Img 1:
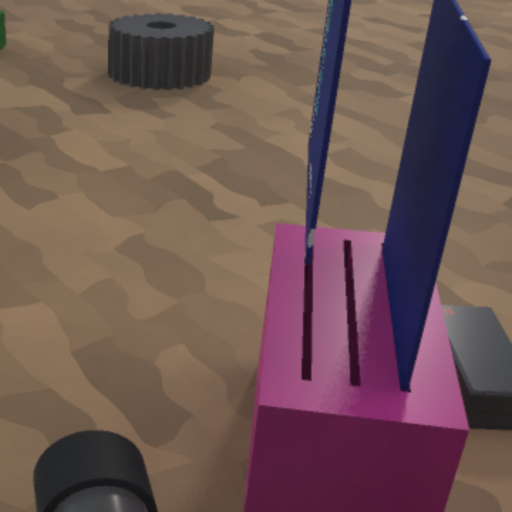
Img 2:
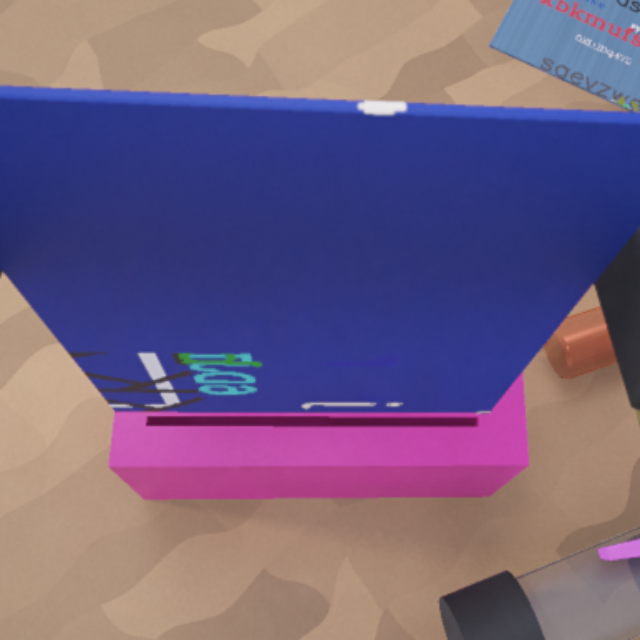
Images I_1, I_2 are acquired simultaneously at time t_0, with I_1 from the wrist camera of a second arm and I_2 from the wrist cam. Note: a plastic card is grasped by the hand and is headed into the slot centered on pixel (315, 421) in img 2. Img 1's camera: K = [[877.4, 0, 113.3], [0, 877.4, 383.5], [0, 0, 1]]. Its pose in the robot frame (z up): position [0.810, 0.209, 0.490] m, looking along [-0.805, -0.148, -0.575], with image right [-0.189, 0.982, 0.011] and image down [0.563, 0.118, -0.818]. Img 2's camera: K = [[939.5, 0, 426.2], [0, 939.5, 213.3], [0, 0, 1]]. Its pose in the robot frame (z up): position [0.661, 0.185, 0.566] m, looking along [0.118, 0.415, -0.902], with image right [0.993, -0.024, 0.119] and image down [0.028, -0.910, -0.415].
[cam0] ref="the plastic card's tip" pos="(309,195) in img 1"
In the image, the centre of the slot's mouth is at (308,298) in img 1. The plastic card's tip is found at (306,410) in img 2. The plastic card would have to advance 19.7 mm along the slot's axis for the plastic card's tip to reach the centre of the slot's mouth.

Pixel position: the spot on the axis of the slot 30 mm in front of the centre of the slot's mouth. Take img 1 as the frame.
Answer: (332,142)
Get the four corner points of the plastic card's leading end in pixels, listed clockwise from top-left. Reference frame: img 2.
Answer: (126,406), (479,407), (479,413), (125,412)
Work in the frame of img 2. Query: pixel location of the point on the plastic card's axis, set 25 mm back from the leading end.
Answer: (307,363)
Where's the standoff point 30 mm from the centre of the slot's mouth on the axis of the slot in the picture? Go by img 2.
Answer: (318,374)
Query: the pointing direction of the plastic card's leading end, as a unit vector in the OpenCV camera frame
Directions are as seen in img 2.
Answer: [-0.12, 0.41, 0.90]
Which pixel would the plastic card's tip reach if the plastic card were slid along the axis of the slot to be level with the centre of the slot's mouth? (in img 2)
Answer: (306,437)
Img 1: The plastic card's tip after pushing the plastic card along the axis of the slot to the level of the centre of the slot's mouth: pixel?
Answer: (294,293)
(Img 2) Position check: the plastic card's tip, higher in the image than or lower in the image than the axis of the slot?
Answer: Lower
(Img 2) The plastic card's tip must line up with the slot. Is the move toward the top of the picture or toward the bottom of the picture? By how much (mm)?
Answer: 2.6 mm up
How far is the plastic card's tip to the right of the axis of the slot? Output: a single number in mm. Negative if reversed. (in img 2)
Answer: -1.4
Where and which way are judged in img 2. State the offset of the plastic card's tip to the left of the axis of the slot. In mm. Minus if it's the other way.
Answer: 1.4
